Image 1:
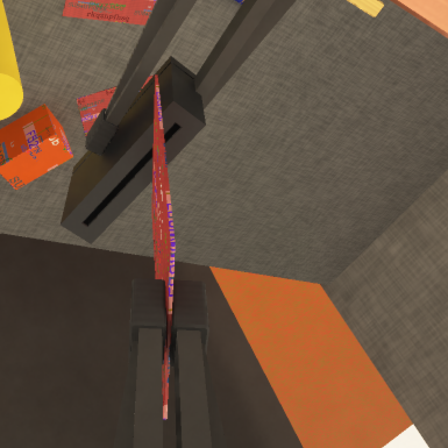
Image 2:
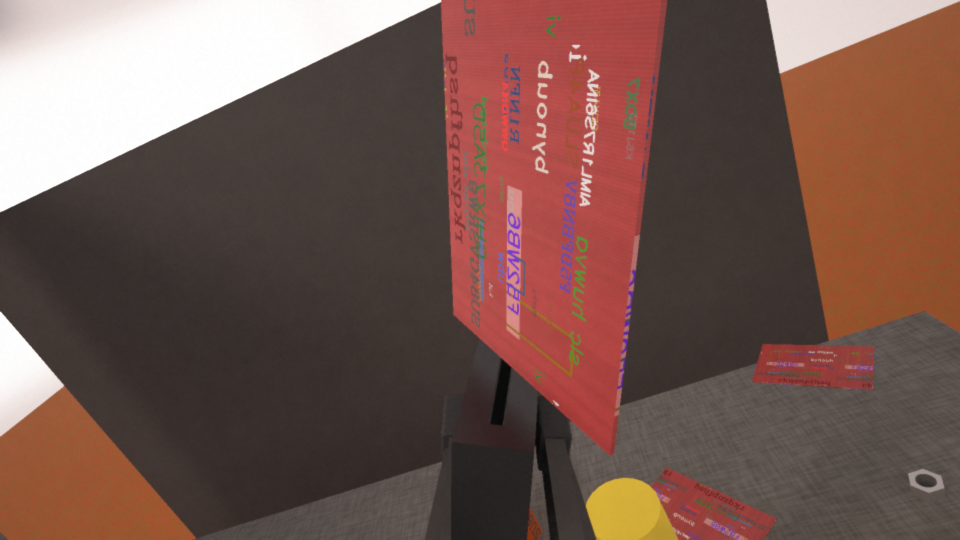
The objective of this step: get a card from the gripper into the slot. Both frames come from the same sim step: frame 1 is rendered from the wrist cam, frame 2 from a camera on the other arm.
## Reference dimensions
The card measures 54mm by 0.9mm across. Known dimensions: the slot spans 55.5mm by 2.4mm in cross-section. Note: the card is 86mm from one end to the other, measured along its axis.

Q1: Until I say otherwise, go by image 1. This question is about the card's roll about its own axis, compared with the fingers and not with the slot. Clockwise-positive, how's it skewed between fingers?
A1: -2°
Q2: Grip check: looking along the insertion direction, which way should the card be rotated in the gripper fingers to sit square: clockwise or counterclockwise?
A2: Clockwise
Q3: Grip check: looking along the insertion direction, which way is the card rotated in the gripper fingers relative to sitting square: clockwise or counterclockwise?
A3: Counterclockwise
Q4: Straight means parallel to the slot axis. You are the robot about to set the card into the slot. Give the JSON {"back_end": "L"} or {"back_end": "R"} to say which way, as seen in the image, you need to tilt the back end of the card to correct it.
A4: {"back_end": "L"}
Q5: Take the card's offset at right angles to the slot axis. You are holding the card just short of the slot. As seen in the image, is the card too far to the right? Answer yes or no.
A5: Yes
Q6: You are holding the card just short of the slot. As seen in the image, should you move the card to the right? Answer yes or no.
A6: No
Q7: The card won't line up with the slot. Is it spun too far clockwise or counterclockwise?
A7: It's spun 38° too far counterclockwise.
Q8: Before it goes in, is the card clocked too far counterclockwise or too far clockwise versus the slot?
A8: counterclockwise
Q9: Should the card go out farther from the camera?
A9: Yes
